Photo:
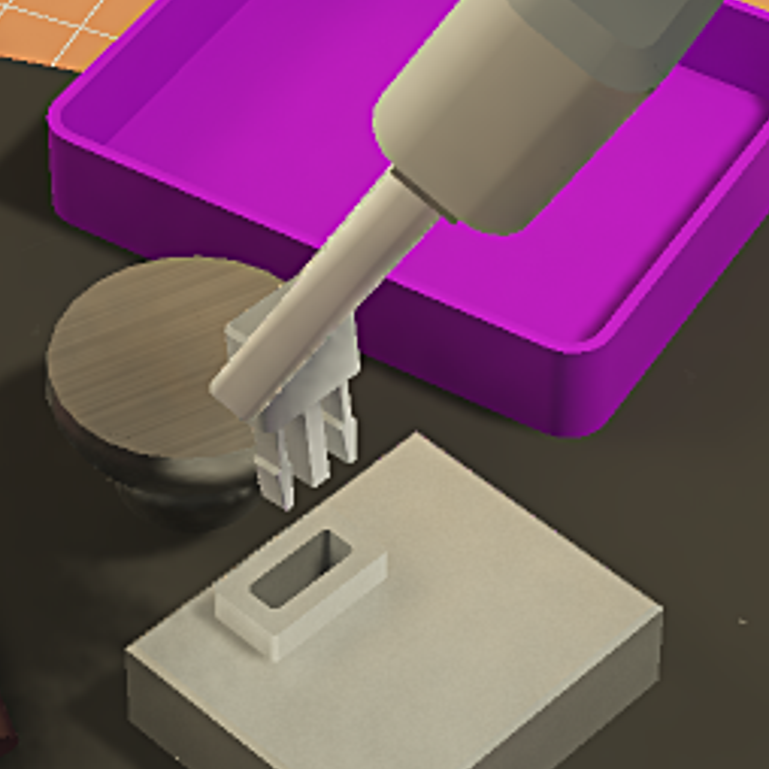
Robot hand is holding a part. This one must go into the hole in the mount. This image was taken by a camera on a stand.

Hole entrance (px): (300, 569)
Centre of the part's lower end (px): (309, 476)
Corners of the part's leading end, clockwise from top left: (261, 494), (331, 443), (357, 458), (286, 510)
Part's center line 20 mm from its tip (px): (298, 387)
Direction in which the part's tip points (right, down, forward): [0.09, 0.82, 0.57]
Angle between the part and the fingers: 35°
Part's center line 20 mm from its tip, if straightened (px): (308, 394)
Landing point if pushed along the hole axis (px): (310, 576)
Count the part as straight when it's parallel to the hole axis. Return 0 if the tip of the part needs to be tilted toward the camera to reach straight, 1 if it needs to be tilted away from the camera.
1
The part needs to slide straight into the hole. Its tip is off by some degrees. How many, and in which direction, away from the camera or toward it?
5 degrees, toward the camera.
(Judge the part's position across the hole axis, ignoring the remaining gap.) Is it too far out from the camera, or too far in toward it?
Too far in toward the camera, 1.8 mm.
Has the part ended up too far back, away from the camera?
No
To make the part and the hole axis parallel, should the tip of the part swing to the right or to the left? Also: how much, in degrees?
Left, 5°
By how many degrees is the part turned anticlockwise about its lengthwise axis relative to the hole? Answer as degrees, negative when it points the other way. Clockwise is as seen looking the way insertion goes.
0
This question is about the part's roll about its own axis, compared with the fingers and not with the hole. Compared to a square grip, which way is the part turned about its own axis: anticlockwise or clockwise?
Clockwise
